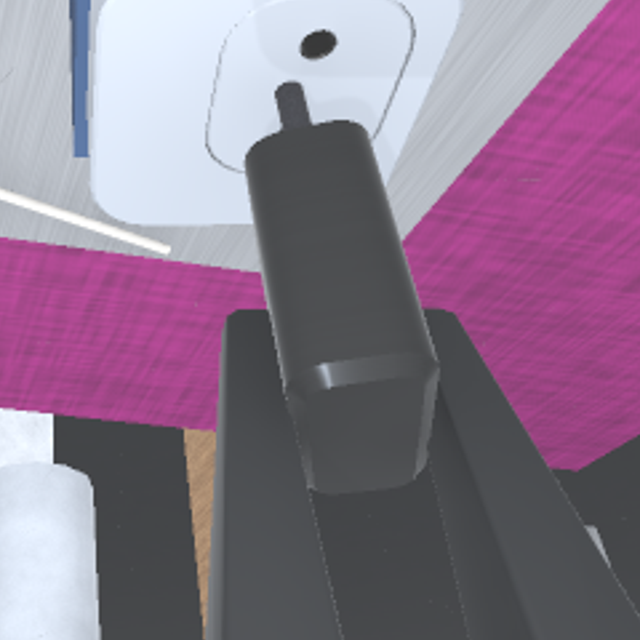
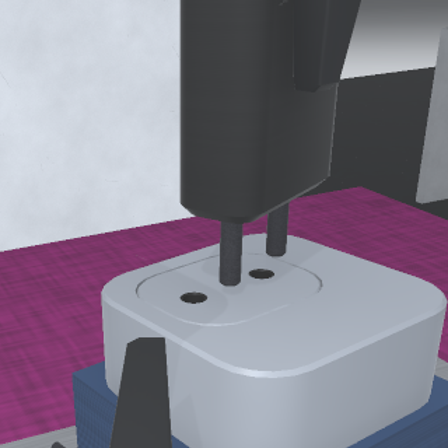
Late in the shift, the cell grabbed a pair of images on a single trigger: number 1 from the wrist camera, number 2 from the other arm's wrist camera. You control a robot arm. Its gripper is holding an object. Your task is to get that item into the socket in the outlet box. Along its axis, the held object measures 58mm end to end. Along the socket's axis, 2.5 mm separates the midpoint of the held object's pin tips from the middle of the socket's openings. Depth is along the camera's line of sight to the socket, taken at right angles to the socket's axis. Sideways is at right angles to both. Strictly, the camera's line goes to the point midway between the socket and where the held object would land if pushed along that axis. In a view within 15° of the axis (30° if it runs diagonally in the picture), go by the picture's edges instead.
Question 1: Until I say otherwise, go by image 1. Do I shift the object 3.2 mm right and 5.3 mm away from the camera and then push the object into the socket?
No. That move goes the wrong way. Roll the object 16 degrees clockwise, as seen from its back end. Move the object 3.2 mm right and 5.3 mm towards the camera. Then push it straight in.

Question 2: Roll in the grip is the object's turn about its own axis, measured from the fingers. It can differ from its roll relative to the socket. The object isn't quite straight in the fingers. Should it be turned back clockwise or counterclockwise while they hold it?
It should be turned back clockwise, 16 degrees.

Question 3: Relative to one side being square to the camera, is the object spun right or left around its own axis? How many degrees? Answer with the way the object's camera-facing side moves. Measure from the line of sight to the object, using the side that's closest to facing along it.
6 degrees right
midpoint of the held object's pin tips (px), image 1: (292, 132)
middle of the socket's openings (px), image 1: (303, 93)
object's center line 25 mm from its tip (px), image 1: (318, 247)
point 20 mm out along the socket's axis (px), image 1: (326, 182)
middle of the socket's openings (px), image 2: (228, 285)
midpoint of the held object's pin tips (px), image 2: (253, 268)
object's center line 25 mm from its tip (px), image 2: (259, 149)
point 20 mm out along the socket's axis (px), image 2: (231, 192)
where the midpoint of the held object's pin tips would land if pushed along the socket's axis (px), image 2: (253, 279)
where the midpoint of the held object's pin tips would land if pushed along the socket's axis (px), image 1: (289, 122)
